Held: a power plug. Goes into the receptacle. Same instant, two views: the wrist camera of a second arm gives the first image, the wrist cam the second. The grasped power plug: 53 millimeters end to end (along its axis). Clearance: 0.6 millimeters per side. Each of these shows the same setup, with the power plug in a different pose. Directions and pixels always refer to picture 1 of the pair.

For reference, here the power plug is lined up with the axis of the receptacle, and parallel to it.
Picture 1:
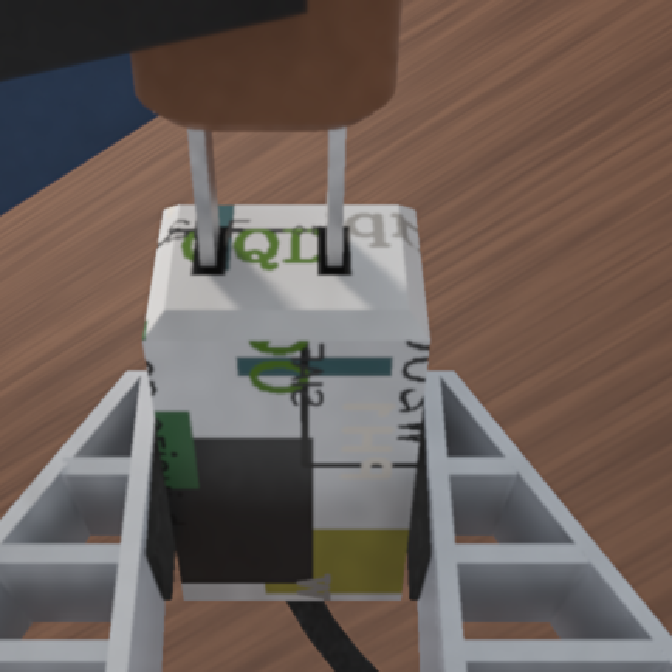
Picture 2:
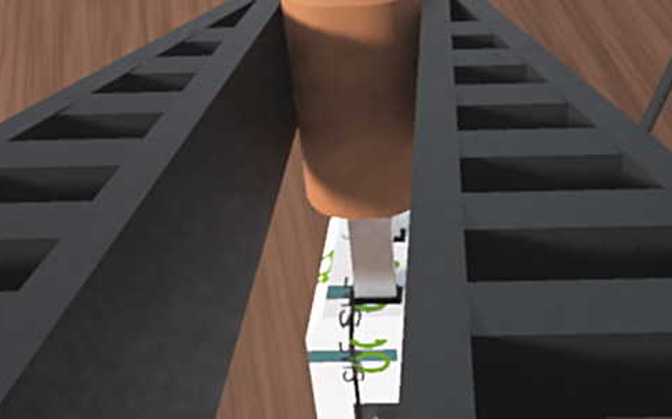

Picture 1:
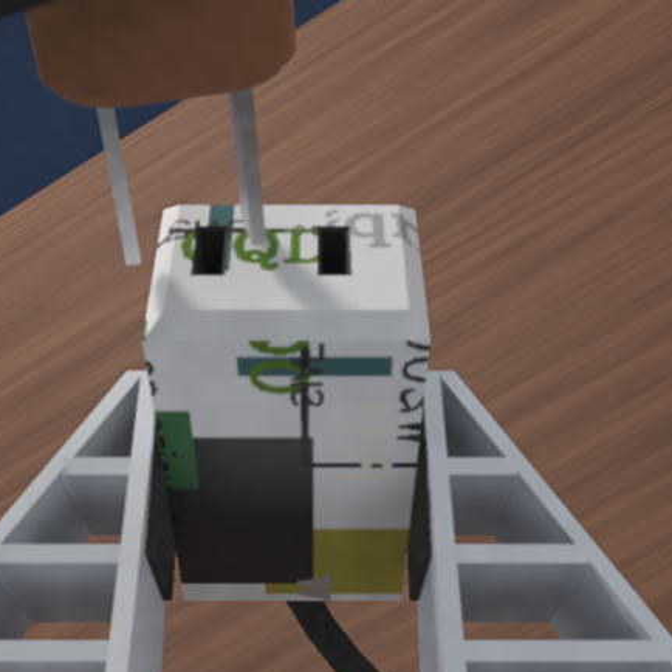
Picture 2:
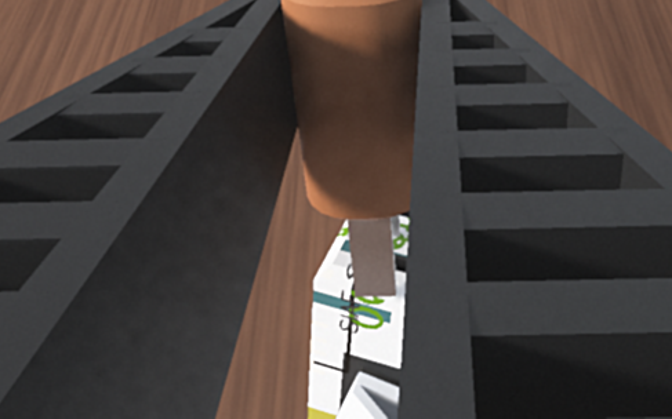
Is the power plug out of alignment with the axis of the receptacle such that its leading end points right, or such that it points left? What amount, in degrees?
2 degrees right
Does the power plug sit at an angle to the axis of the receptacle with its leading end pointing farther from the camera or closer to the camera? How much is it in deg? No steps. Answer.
7 degrees closer
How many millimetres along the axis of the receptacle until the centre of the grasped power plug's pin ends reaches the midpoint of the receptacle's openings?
0.6 mm

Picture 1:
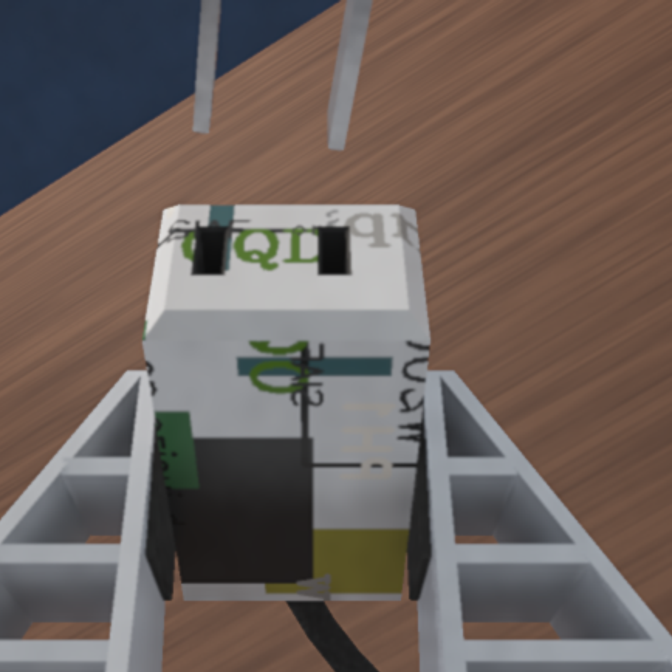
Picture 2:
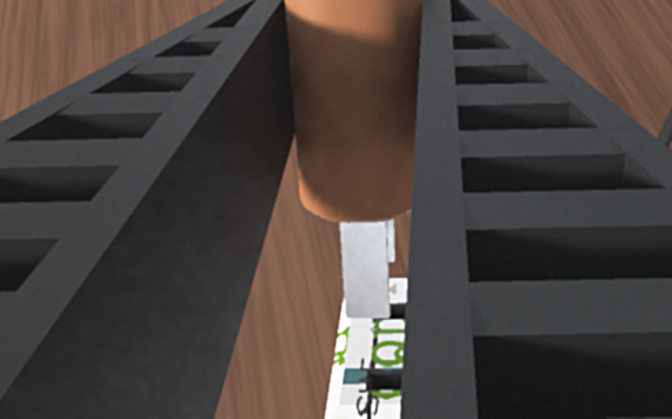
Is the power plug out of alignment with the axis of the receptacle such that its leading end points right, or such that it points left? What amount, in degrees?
8 degrees left
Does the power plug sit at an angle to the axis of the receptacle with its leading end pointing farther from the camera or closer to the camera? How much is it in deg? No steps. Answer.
1 degree farther
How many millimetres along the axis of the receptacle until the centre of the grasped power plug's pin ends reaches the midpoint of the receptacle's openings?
12.6 mm

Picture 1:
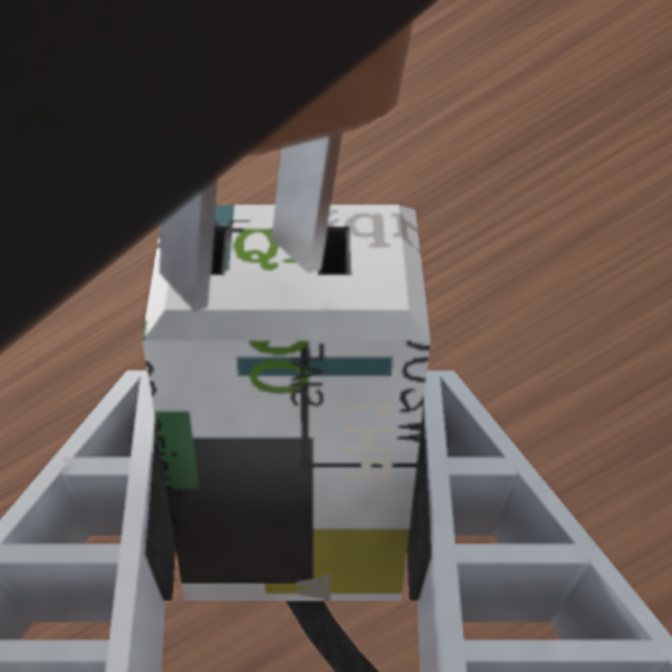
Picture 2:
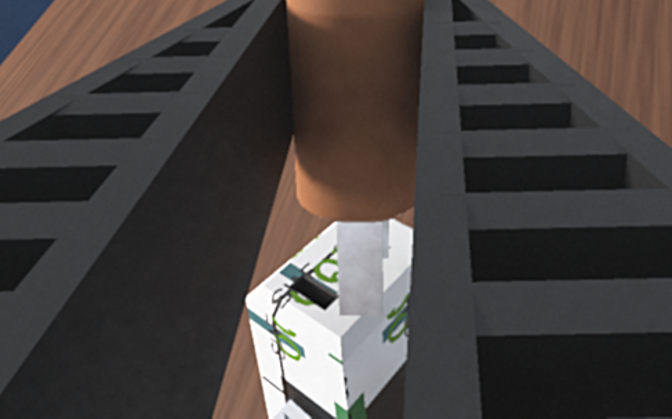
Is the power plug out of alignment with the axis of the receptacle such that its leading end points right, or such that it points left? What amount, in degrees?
7 degrees left
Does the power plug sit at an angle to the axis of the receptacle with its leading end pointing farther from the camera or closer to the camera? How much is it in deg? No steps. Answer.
2 degrees closer
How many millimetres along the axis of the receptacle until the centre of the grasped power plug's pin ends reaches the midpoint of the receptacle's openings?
3.4 mm

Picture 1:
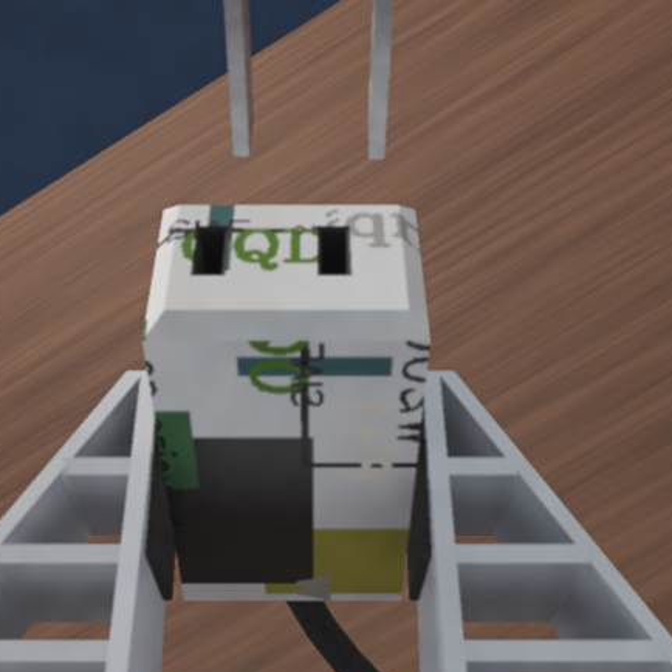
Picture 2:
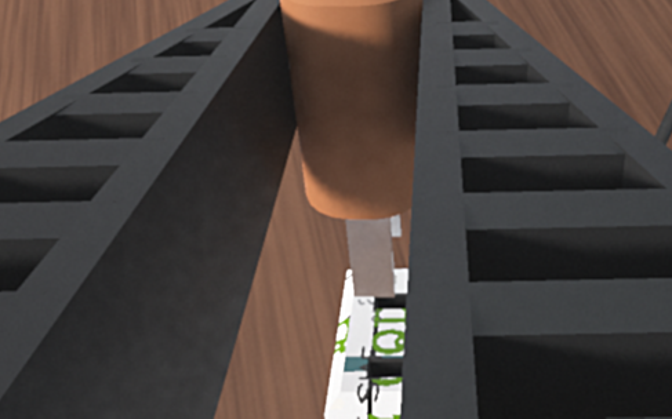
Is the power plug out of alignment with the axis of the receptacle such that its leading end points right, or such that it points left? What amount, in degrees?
0 degrees
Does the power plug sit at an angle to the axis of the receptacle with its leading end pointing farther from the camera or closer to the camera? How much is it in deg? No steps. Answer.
0 degrees
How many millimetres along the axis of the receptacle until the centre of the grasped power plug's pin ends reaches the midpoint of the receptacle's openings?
11.2 mm

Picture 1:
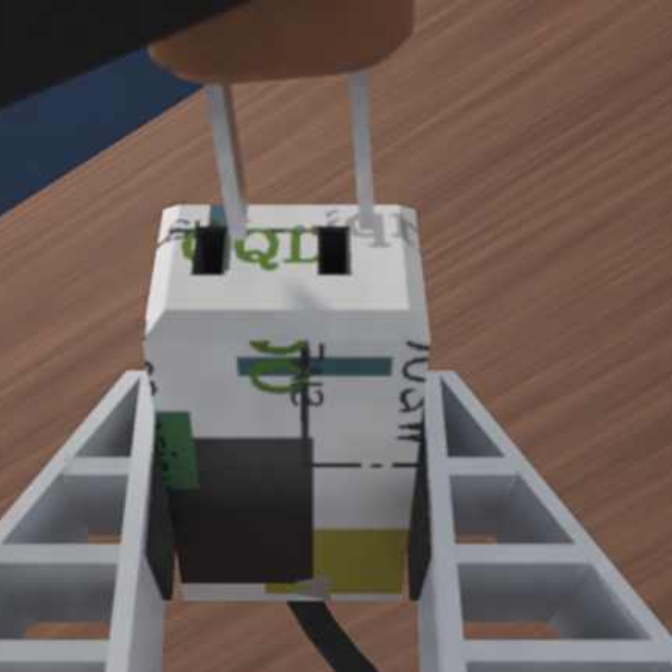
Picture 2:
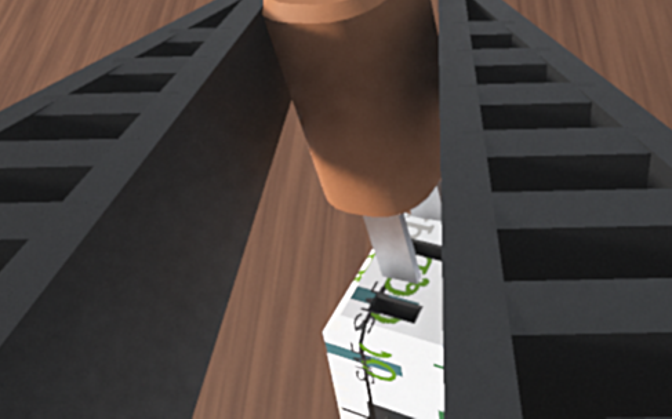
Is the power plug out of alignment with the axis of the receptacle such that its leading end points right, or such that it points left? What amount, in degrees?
5 degrees right
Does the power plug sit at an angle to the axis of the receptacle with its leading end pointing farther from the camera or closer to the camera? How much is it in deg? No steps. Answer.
4 degrees closer
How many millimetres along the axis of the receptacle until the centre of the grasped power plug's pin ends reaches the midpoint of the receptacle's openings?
3.8 mm
